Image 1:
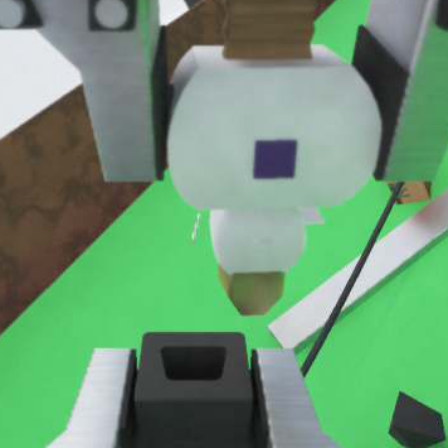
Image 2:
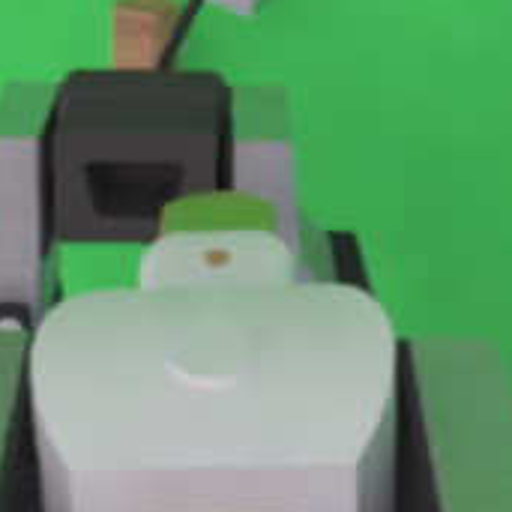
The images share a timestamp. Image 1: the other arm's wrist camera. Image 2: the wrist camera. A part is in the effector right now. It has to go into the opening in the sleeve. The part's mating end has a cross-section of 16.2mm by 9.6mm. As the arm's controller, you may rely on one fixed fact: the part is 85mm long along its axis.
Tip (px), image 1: [251, 308]
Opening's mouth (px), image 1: [193, 362]
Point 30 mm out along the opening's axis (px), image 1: [193, 258]
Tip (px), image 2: [219, 205]
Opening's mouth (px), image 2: [134, 189]
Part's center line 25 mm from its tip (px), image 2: [218, 308]
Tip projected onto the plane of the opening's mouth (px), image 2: [220, 166]
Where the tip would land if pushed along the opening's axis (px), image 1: [249, 348]

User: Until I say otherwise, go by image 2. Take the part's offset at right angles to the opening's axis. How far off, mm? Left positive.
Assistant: -13.6 mm

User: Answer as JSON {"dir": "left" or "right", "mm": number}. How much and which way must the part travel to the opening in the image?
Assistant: {"dir": "left", "mm": 13.6}

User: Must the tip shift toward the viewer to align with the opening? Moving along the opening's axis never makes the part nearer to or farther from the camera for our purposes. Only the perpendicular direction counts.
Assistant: No

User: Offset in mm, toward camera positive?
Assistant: 5.4 mm

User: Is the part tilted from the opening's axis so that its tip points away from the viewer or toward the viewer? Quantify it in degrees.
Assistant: 1° toward

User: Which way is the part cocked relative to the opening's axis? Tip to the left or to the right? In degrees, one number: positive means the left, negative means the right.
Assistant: 0

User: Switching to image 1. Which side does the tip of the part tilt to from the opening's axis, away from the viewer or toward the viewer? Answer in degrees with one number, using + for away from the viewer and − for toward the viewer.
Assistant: 1

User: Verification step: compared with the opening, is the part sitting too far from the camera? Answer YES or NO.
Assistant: YES

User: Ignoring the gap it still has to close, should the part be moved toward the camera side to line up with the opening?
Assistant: Yes
